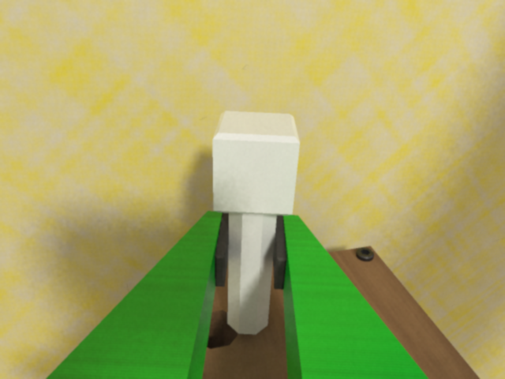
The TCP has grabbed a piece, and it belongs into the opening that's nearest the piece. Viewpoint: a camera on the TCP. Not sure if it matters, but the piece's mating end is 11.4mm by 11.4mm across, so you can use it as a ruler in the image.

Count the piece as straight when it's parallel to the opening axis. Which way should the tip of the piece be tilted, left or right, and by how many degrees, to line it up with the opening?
Right, 3 degrees

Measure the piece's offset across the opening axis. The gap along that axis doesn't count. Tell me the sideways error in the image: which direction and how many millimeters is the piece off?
Right, 9.2 mm
